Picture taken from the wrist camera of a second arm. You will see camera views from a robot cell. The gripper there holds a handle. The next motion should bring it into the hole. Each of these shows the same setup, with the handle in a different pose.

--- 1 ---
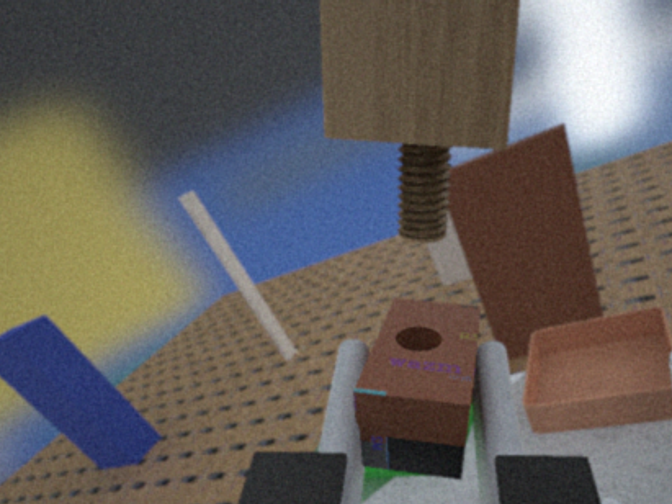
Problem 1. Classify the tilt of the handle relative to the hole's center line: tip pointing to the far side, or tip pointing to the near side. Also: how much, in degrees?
0°
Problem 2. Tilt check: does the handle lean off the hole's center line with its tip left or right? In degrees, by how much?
0°

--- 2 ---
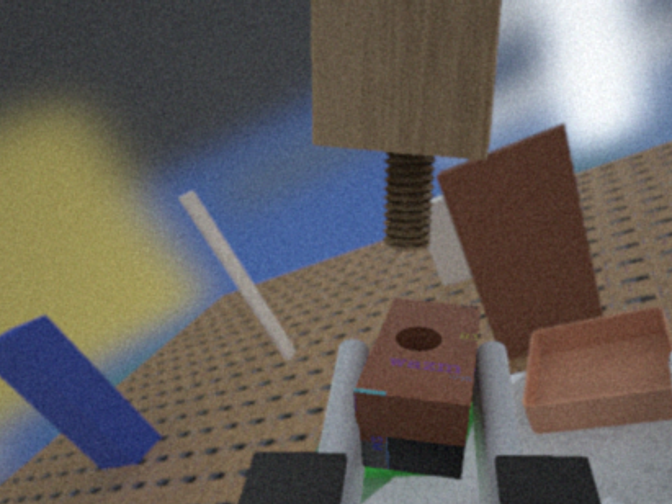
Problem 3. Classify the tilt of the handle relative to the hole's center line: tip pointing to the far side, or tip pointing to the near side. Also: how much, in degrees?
3° to the near side
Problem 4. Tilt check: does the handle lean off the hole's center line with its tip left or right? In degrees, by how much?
2° left

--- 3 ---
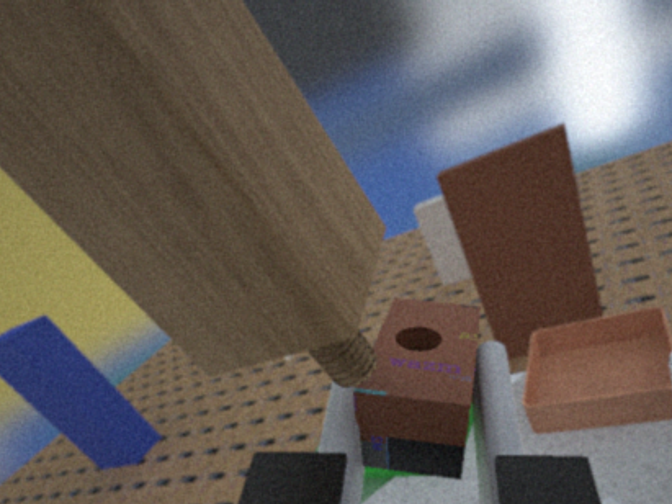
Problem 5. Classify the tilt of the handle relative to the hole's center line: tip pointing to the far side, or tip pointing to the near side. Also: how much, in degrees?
9° to the far side
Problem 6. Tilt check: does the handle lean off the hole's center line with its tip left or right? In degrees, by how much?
27° right

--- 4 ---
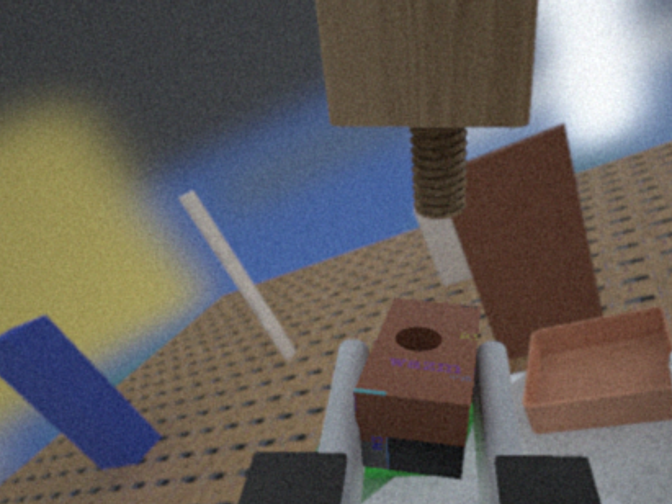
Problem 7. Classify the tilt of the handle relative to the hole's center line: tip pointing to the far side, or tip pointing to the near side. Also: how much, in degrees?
10° to the far side
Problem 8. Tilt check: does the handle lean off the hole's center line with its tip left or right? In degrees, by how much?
4° right

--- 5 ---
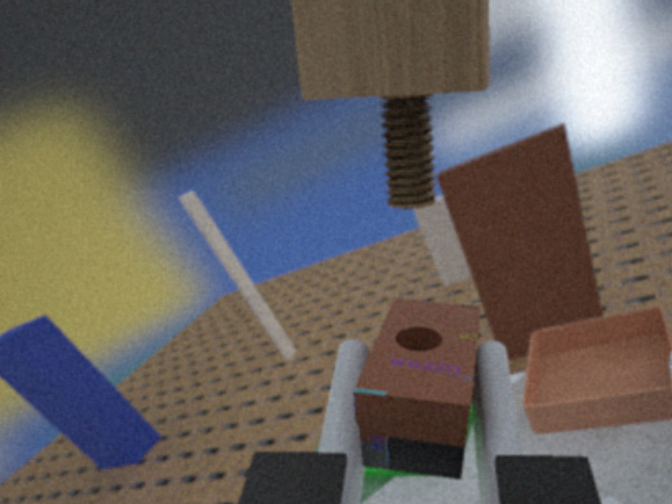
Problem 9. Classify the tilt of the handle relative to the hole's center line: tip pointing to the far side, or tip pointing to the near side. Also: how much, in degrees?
3° to the near side
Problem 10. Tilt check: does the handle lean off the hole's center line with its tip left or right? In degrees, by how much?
5° right
